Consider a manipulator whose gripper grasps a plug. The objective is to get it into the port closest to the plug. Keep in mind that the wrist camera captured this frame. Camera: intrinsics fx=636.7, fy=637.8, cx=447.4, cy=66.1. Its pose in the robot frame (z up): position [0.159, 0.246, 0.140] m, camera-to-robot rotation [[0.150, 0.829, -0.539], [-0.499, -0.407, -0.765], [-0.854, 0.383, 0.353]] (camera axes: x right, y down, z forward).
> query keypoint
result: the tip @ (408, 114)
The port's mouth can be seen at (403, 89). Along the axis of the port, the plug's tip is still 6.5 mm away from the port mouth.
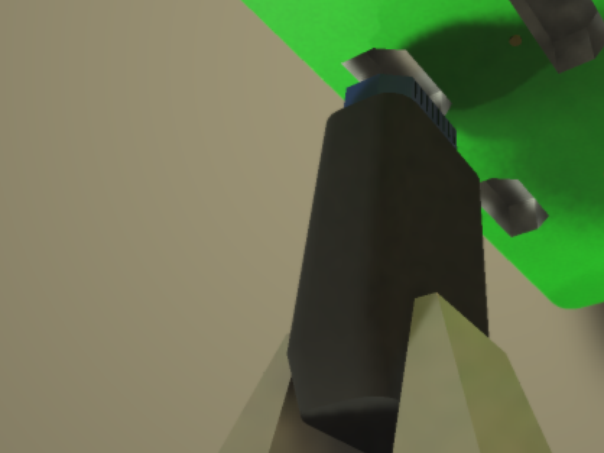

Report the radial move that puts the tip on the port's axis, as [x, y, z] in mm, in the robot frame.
[0.0, 0.0, 1.4]

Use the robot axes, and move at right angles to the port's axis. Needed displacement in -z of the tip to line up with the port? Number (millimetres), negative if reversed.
-1.4

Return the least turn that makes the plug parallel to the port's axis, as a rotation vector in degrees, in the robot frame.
[0, -1, 0]

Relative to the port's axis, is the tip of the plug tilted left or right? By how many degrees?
1° left

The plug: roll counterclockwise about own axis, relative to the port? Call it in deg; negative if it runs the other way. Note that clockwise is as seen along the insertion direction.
-2

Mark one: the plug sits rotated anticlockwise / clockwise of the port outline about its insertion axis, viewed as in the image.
clockwise

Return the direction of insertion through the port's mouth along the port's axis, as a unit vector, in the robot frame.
[-0.96, -0.29, 0.00]

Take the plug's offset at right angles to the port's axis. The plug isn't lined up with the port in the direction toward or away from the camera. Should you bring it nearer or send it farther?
Farther

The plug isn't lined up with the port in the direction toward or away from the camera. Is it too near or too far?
Too near
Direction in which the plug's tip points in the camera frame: [-0.01, -0.68, 0.73]
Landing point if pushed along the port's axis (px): (410, 86)
